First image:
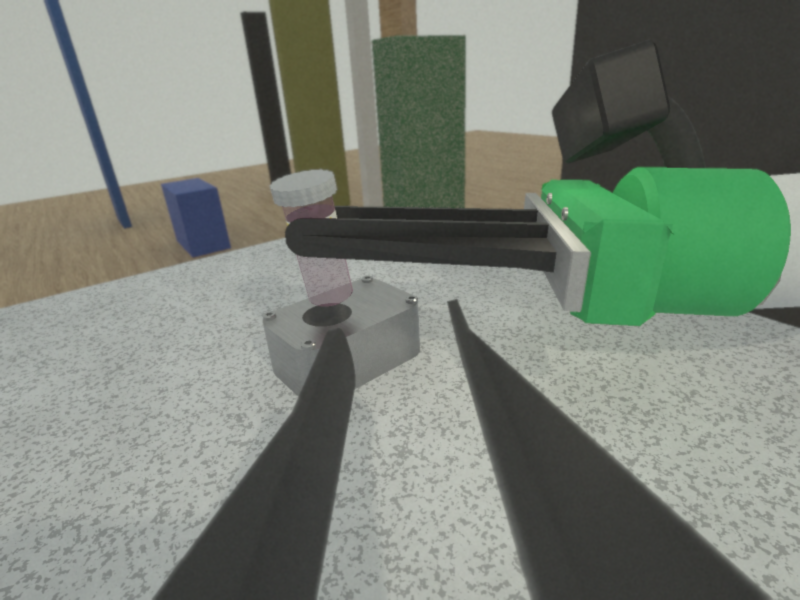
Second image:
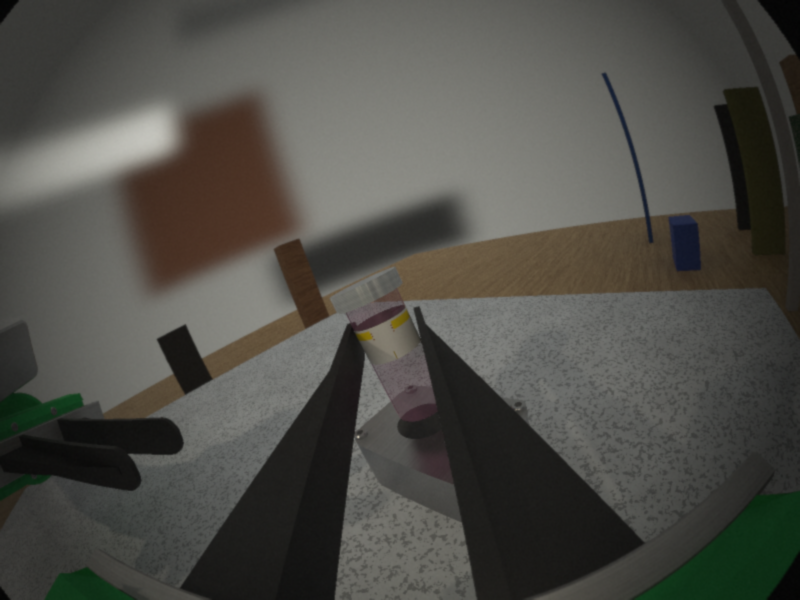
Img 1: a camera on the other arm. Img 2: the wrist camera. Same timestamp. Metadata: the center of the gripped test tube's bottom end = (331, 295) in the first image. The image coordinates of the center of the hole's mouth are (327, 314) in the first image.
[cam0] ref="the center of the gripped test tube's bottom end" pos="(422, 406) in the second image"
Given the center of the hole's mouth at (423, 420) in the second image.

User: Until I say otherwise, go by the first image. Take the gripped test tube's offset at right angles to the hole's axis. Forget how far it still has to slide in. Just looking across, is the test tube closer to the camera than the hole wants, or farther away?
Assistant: farther away
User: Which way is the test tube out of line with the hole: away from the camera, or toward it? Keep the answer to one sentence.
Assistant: It is out of line away from the camera.
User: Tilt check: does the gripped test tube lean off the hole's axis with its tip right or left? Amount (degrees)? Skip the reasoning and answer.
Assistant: right, 6 degrees
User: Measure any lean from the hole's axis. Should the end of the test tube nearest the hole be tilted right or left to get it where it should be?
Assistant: left
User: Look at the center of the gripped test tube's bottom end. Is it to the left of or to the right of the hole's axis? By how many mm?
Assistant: right, 3.4 mm
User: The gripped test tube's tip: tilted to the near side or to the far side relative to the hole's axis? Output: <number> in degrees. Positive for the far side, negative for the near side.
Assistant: 5
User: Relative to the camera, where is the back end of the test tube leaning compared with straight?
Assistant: Toward the camera
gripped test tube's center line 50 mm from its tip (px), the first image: (307, 200)
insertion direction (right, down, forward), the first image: [0.06, 0.89, 0.44]
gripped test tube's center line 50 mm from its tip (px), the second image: (372, 304)
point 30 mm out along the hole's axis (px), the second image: (403, 366)
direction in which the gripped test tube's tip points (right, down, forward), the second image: [0.42, 0.89, 0.16]
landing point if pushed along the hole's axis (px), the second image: (428, 422)
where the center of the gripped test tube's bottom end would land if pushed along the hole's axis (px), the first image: (333, 312)
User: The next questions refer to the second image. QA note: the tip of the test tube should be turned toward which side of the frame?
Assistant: Left
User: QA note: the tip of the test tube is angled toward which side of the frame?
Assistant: Right
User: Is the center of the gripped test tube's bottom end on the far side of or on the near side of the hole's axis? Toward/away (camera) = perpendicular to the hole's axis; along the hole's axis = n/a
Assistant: near side
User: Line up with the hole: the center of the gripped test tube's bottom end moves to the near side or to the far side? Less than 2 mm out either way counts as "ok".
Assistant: far side
